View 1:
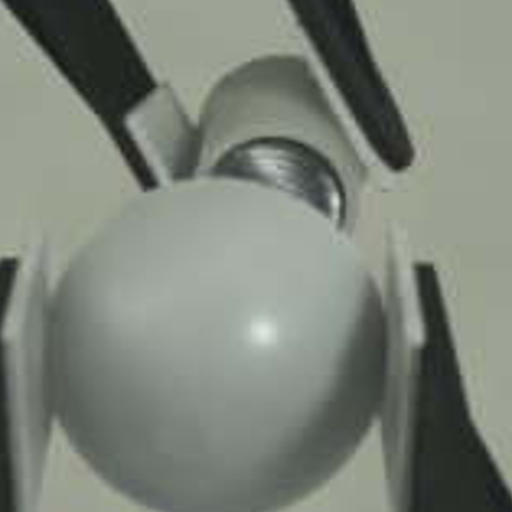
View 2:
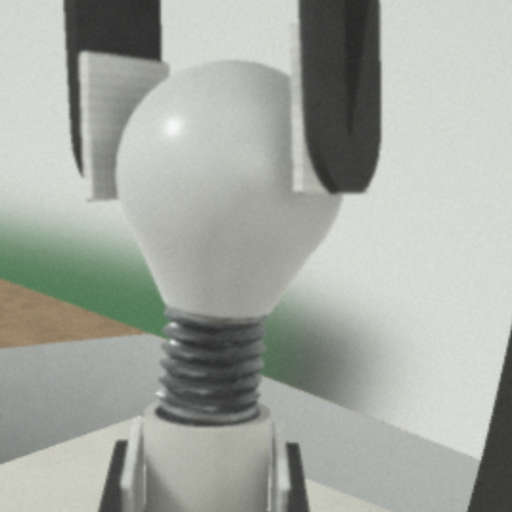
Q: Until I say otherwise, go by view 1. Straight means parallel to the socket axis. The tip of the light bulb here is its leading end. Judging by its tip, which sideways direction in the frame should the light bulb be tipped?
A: Left
